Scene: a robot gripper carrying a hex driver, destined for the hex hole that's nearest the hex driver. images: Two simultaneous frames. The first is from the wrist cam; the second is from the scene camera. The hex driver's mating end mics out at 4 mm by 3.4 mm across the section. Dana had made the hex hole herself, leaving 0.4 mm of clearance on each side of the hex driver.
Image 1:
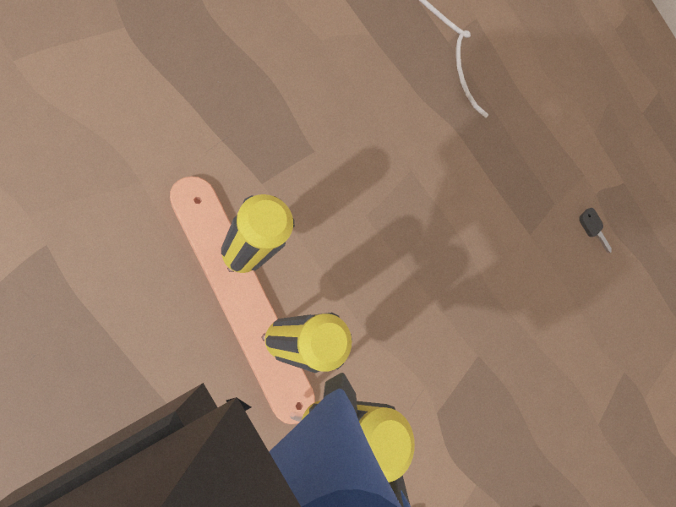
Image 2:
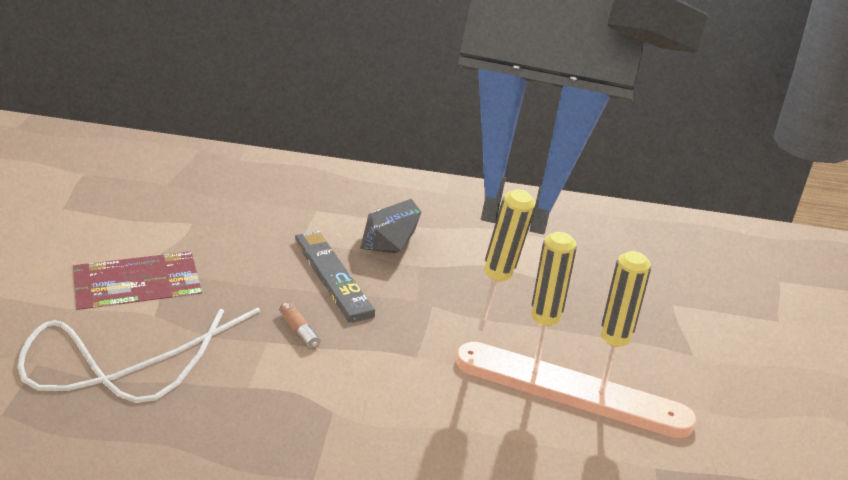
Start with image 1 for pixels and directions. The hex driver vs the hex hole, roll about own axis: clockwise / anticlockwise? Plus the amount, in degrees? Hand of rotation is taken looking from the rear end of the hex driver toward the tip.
Hard to tell from this view: somewhere between 8° clockwise and 28° anticlockwise. A closer look or another angle would help.
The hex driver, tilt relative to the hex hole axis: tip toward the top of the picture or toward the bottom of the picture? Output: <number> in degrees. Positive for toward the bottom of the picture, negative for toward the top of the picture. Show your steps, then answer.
Tip at (292, 415)
50 mm back along its center line: (321, 424)
If it were straight, that would be at (324, 440)
The difference has a component of 16.3 px toward the top of the picture
At about 2.59 px/mm, that's 16.3 / 2.59 = 6.3 mm
Its rear end leans asin(6.3 / 50) = 7° that way, so its tip points toward the bottom of the picture
Final answer: 7
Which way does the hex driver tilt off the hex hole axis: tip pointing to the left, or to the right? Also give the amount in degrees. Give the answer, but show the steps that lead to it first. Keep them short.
Tip at (292, 415)
50 mm back along its center line: (321, 424)
If it were straight, that would be at (324, 440)
The difference has a component of 2.9 px to the left
At about 2.26 px/mm, that's 2.9 / 2.26 = 1.3 mm
Its rear end leans asin(1.3 / 50) = 1° that way, so its tip points to the right
Final answer: right, 1°
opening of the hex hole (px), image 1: (299, 405)
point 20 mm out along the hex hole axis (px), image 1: (309, 412)
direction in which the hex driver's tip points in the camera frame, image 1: [-0.36, 0.32, 0.87]
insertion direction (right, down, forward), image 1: [-0.39, 0.20, 0.90]
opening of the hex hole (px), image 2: (470, 352)
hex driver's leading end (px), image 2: (480, 329)
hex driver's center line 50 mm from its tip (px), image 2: (497, 273)
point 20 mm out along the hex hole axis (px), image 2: (474, 329)
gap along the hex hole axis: 15.4 mm
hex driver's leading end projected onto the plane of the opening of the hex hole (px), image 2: (477, 347)
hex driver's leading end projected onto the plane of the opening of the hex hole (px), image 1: (285, 409)
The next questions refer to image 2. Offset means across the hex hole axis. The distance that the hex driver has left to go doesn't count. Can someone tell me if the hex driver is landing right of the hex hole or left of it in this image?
It's landing right of it.
